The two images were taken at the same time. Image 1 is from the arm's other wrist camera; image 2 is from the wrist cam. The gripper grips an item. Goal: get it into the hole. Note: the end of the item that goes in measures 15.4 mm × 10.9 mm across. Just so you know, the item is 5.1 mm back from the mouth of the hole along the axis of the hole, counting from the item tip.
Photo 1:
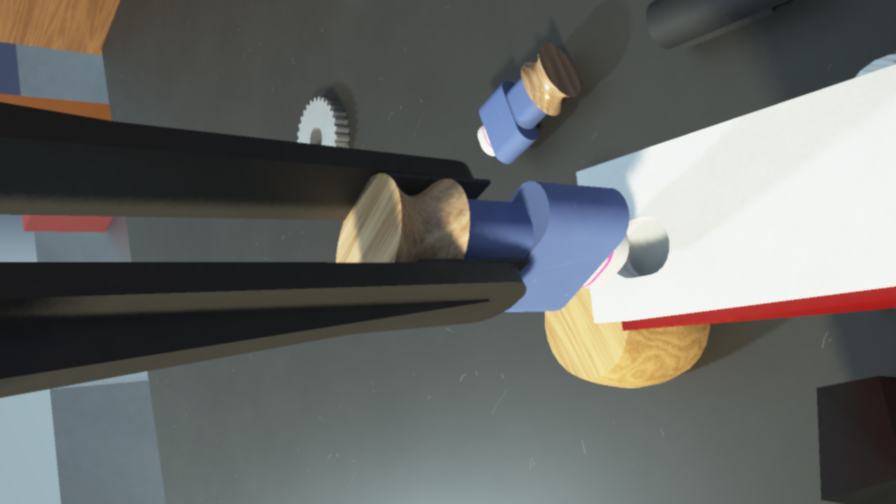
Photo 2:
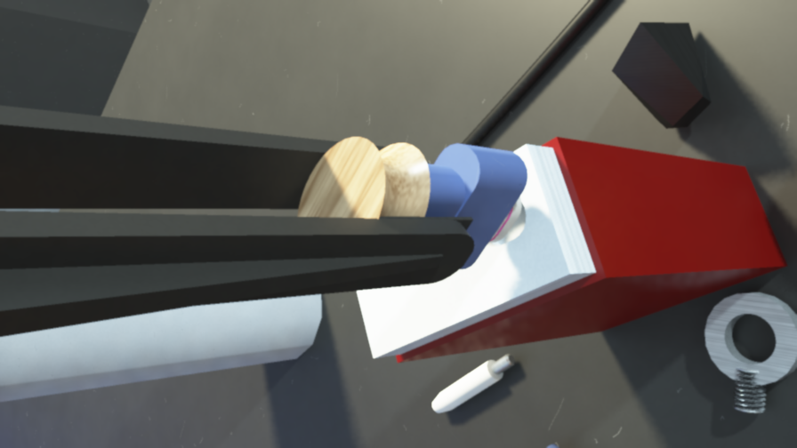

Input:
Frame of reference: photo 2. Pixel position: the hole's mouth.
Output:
(500, 220)
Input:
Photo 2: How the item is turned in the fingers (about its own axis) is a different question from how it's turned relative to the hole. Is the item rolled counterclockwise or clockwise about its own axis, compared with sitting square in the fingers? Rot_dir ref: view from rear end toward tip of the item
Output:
counterclockwise
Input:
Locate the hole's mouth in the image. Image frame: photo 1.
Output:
(637, 247)
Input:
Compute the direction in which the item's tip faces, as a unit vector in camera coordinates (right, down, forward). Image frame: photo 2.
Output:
[0.66, 0.01, 0.75]
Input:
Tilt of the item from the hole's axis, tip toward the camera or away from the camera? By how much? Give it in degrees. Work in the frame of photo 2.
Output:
away, 6°
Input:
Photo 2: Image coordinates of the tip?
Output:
(497, 212)
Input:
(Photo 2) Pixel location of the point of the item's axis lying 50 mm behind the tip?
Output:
(345, 206)
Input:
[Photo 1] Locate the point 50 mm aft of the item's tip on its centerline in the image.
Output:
(376, 245)
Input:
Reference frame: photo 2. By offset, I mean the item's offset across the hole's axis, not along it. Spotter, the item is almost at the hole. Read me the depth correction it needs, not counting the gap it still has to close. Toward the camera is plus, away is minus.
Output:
-3.5 mm
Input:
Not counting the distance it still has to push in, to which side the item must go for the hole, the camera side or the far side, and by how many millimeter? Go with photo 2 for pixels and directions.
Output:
To the far side, 3.5 mm.
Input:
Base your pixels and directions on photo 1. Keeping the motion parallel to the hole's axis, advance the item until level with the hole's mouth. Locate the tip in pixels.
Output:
(622, 252)
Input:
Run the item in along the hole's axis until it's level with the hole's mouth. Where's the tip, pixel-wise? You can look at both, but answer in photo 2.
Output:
(511, 212)
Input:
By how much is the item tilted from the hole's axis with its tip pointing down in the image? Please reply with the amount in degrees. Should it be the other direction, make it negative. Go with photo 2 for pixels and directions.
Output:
0
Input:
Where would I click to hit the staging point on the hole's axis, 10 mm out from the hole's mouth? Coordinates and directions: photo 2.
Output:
(472, 219)
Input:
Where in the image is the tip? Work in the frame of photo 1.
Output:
(604, 252)
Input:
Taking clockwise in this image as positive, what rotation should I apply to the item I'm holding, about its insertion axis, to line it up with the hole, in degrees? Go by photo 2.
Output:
+29°
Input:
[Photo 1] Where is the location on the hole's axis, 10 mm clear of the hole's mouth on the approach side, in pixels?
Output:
(602, 247)
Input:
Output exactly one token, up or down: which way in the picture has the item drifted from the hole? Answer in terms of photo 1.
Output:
down
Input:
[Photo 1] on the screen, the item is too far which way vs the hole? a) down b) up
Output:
a
